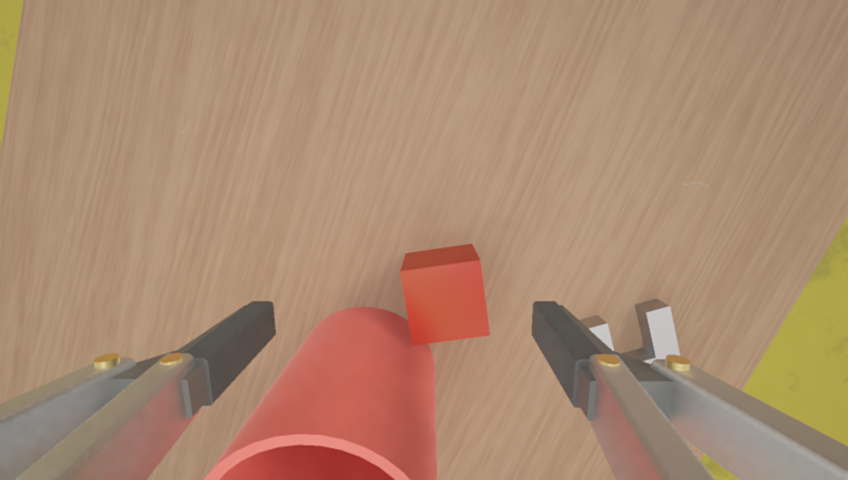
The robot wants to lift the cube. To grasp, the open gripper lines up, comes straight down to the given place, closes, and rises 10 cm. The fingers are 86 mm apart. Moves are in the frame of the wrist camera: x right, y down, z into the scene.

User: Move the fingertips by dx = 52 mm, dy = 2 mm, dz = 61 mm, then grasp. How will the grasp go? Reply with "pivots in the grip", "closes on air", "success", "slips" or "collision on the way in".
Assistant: collision on the way in

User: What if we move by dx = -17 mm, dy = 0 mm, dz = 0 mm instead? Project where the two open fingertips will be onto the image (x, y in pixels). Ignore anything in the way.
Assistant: [225, 319] and [480, 319]
